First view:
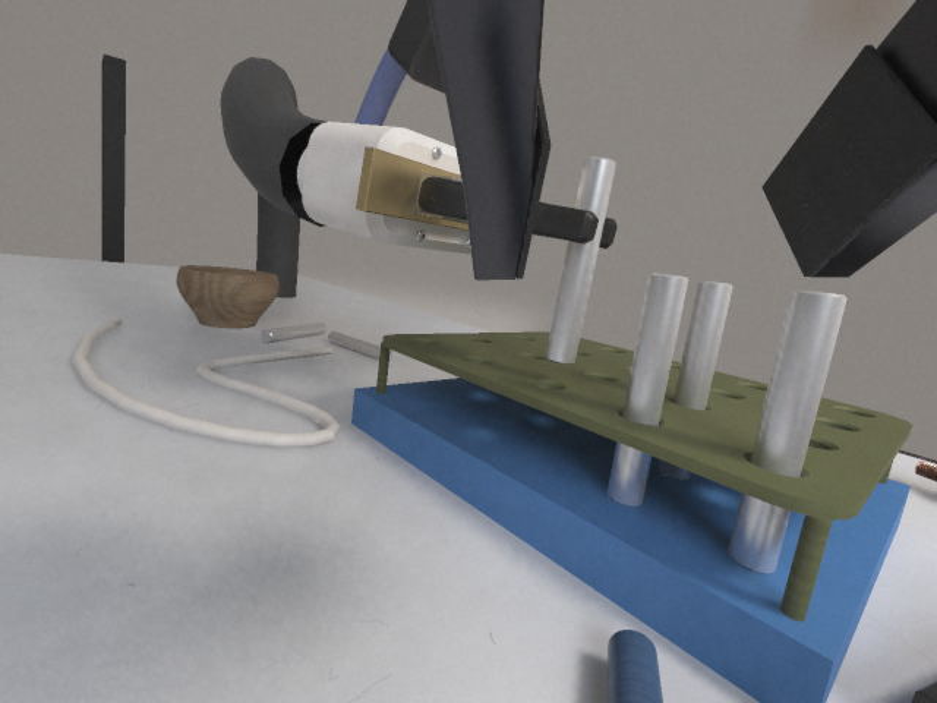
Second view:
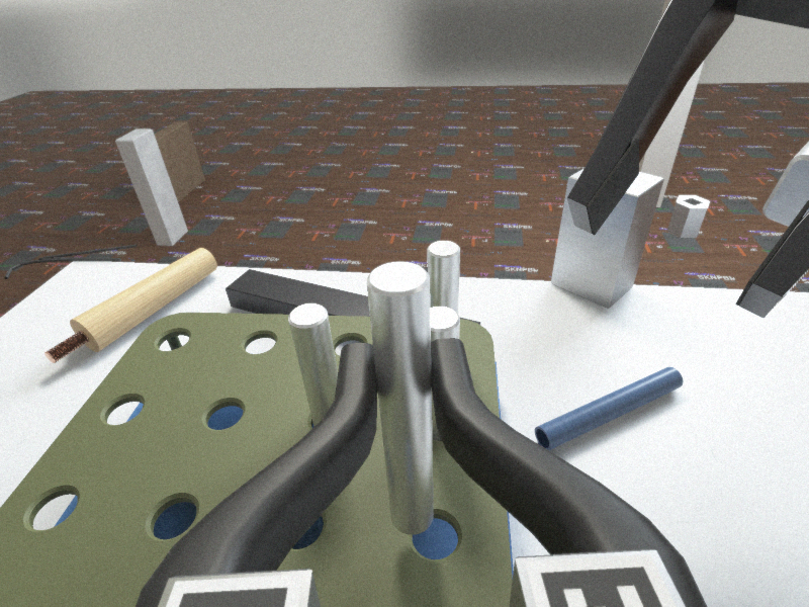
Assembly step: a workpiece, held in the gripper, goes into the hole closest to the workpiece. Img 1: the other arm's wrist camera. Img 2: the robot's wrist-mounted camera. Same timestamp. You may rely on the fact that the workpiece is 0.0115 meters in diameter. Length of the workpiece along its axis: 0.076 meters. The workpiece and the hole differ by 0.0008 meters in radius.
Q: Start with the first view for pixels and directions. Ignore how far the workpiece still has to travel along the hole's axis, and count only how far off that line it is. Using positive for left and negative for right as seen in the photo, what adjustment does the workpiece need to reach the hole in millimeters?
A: +3.4 mm
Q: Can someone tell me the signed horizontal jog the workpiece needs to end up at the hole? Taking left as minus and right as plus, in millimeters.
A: -3.4 mm
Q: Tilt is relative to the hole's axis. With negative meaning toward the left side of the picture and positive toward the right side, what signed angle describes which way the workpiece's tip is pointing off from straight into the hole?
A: -2°
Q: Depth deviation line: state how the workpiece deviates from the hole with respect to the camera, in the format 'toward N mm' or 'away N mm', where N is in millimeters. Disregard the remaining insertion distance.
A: away 5.0 mm
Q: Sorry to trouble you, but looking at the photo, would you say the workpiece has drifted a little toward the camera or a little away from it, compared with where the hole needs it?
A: away
